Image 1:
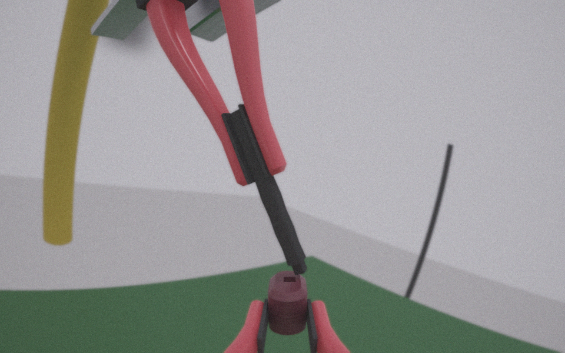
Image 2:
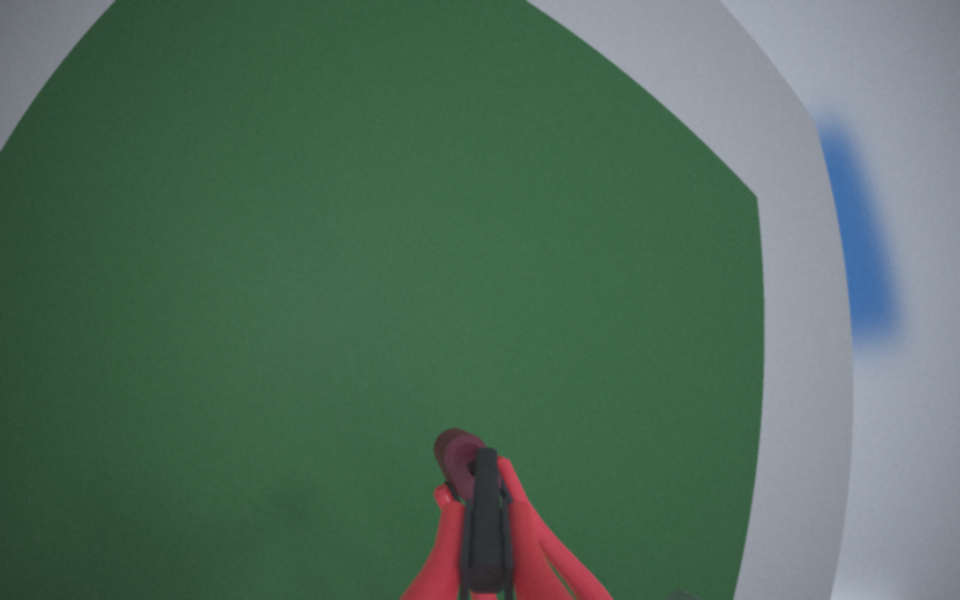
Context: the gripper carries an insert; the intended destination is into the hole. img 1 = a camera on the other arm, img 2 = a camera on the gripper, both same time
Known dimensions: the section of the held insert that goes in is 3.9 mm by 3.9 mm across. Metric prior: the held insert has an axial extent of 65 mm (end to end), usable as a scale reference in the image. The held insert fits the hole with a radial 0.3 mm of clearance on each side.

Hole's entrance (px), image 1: [289, 279]
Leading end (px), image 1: [301, 271]
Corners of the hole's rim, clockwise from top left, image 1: [283, 276], [295, 276], [295, 281], [283, 281]
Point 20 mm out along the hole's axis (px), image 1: [289, 228]
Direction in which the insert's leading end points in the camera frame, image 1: [0.36, 0.93, 0.06]
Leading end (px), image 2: [486, 453]
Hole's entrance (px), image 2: [475, 467]
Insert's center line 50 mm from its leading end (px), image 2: [486, 537]
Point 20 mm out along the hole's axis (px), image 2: [498, 482]
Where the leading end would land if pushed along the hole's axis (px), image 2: [484, 452]
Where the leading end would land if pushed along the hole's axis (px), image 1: [301, 276]

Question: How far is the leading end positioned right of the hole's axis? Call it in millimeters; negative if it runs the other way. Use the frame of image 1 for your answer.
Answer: 4

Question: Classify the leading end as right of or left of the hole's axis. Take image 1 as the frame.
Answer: Right

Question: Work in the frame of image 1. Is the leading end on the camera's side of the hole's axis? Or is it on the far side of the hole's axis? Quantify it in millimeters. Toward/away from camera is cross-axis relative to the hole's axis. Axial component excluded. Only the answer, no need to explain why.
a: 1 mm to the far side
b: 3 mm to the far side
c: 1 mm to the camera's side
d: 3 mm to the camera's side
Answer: b

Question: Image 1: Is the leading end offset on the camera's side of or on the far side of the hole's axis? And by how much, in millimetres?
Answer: Far side, 3 mm

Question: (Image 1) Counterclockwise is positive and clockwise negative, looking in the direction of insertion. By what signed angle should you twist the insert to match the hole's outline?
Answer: +23°

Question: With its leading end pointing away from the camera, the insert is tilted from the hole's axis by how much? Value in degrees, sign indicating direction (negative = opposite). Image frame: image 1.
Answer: 1

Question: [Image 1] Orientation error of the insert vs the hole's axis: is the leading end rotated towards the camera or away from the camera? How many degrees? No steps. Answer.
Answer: Away, 1°

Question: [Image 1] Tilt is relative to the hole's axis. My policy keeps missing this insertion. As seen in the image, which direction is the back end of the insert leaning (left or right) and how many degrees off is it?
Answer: Left, 21 degrees

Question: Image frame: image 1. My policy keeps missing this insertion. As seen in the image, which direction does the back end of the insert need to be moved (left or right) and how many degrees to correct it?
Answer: Right, 21 degrees

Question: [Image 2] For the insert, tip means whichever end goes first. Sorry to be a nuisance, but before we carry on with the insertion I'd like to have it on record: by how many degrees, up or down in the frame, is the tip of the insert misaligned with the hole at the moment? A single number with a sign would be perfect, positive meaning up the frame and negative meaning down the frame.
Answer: +9°

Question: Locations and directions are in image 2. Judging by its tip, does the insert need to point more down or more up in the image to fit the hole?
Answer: down
